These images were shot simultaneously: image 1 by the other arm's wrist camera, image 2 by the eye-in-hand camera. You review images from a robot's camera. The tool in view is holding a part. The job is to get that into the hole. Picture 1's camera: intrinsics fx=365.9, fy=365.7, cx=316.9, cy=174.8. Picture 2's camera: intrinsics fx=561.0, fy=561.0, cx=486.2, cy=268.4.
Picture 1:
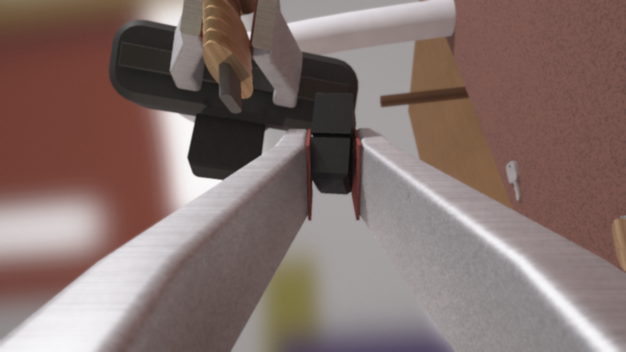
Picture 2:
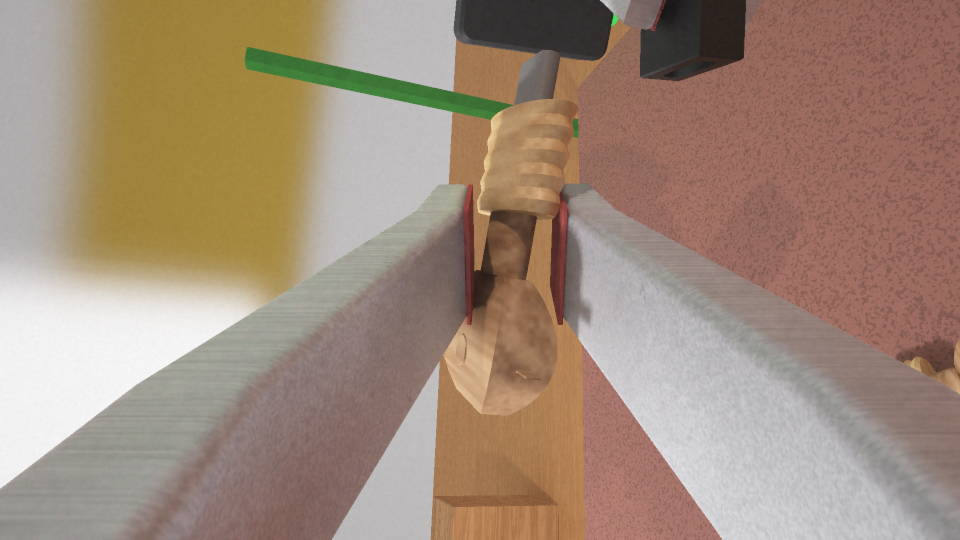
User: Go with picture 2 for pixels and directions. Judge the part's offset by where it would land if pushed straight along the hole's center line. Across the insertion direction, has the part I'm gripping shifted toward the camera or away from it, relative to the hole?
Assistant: It has shifted toward the camera.
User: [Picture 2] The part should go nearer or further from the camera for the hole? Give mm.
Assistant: Further, 17 mm.
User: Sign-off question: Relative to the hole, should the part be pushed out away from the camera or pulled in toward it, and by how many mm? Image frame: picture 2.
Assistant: Out away from the camera, 17 mm
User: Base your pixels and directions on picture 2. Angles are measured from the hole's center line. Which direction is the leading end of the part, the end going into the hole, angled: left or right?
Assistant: right
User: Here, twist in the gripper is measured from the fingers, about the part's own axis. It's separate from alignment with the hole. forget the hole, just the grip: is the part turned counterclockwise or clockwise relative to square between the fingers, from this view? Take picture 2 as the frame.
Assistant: clockwise
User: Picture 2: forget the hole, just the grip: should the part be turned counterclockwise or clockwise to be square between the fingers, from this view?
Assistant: counterclockwise
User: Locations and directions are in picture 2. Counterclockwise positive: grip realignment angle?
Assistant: +20°
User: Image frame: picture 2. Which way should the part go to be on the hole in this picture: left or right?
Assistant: right
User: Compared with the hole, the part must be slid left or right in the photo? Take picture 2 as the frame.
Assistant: Right
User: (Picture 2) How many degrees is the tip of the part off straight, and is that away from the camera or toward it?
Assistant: 7°, away from the camera
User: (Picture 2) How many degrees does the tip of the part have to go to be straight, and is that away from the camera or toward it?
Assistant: 7°, toward the camera
